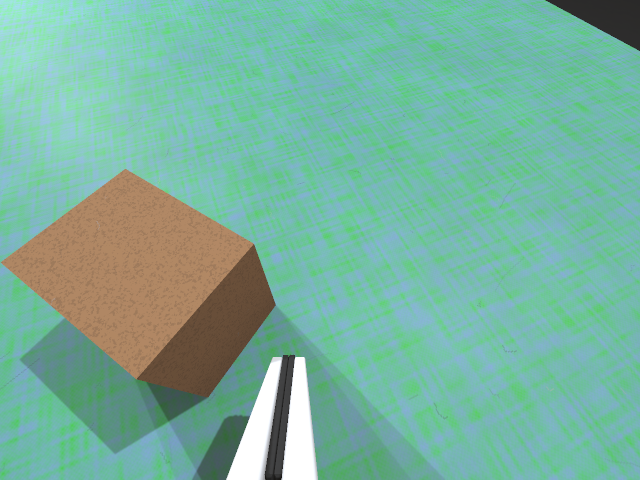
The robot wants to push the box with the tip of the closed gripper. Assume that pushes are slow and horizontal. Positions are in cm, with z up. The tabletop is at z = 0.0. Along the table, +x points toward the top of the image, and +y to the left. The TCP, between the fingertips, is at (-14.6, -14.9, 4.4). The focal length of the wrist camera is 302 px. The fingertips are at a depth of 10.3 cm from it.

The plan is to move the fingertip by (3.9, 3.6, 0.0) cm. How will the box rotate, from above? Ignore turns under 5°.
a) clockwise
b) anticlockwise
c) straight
b

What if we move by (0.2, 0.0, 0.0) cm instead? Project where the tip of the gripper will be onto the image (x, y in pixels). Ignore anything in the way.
(290, 363)

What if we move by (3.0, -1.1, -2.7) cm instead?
(321, 311)

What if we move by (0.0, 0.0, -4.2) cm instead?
(297, 384)

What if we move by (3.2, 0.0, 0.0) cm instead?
(294, 282)

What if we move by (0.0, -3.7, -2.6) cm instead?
(385, 380)
